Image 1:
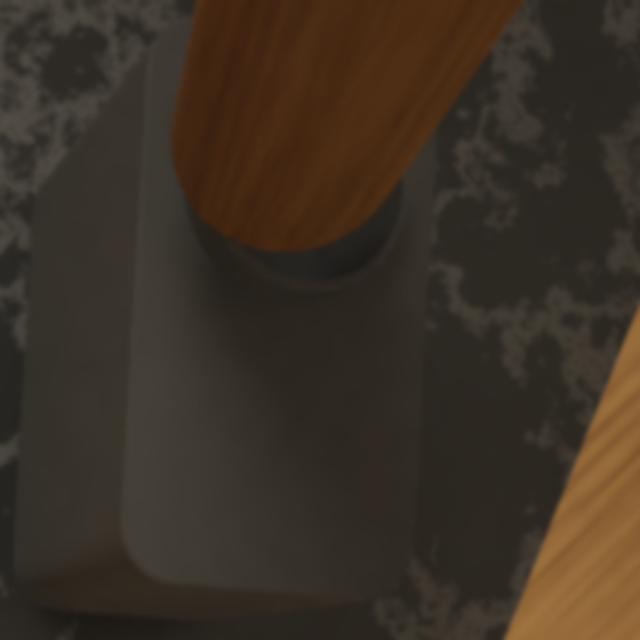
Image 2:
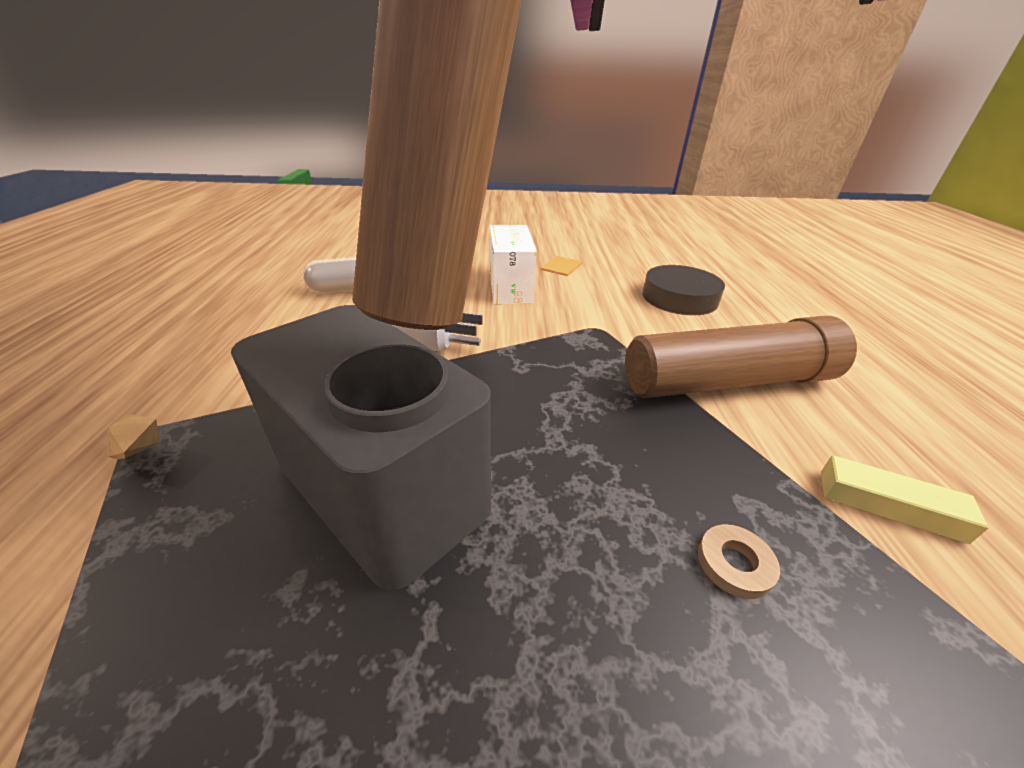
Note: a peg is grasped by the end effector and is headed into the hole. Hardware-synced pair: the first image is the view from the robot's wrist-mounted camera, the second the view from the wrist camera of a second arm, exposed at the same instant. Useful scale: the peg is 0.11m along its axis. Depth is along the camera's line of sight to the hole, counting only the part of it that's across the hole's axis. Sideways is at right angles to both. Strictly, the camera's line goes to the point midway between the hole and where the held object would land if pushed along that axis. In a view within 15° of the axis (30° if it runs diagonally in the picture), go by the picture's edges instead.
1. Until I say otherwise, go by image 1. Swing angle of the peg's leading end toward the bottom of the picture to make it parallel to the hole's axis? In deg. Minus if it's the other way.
-11
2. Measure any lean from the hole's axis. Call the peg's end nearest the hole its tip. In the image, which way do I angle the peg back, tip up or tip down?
Tip up
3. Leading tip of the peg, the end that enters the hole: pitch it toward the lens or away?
Toward the lens
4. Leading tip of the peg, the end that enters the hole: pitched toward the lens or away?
Away
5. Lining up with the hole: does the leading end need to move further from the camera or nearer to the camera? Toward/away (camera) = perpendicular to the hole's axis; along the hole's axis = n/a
further
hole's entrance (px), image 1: (308, 172)
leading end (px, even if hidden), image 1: (285, 140)
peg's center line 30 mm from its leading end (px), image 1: (336, 21)
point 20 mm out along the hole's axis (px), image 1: (388, 110)
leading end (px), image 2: (408, 314)
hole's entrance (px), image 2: (387, 375)
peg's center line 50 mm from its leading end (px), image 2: (435, 122)
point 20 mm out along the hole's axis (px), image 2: (376, 313)
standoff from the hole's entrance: 14.2 mm
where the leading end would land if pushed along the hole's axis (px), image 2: (413, 355)
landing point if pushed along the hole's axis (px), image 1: (236, 182)
